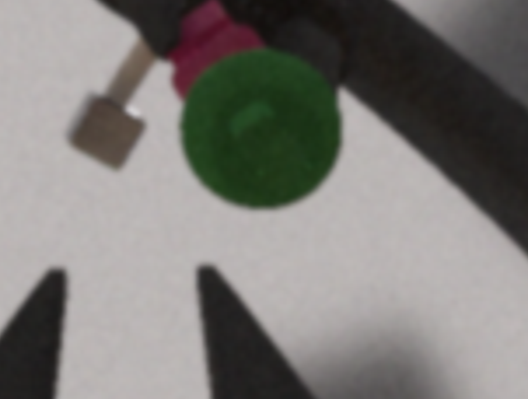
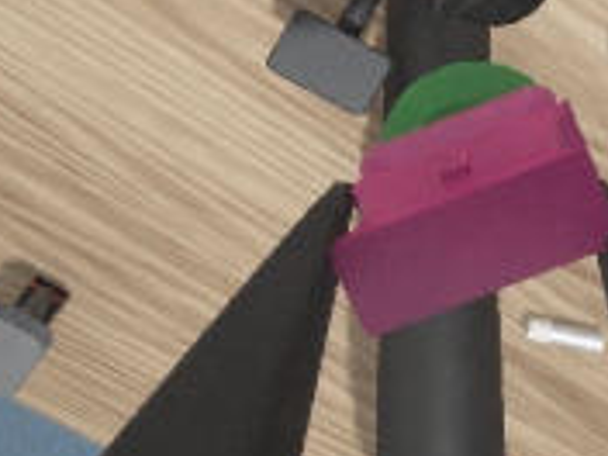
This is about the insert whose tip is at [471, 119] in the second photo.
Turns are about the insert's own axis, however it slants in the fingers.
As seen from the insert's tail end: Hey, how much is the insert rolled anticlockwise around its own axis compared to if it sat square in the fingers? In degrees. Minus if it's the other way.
22
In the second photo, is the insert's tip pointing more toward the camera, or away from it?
away
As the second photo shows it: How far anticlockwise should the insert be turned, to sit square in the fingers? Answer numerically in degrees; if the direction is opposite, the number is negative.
-22
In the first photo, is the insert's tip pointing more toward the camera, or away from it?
toward
